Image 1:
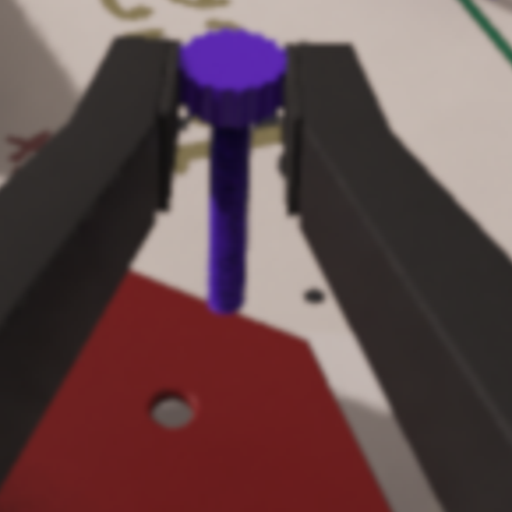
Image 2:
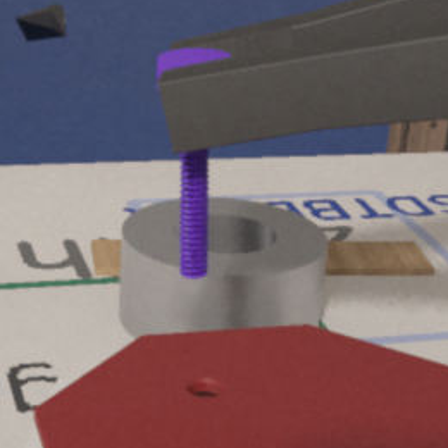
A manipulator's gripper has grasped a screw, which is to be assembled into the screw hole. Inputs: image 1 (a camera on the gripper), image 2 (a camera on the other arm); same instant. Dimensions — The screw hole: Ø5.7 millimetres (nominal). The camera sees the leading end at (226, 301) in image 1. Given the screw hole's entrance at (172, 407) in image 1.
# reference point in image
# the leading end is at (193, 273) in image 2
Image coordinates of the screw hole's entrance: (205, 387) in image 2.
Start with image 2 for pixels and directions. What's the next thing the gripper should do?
Tilt the screw's upper end 3.1° right, pivoting on its leading end. Shift the screw 3 mm right and 7 mm to the near side. Then slide it straight in.
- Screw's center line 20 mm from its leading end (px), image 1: (229, 181)
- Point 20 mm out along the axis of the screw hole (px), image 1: (171, 312)
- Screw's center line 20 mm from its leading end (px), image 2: (194, 162)
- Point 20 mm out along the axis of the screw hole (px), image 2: (213, 282)
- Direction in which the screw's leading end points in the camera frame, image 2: [0.00, 0.89, 0.45]
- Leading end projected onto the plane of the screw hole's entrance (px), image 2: (187, 367)
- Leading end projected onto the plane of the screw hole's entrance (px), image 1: (224, 388)
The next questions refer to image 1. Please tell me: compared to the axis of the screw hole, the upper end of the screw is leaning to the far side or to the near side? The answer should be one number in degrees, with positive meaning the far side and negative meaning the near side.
3.1
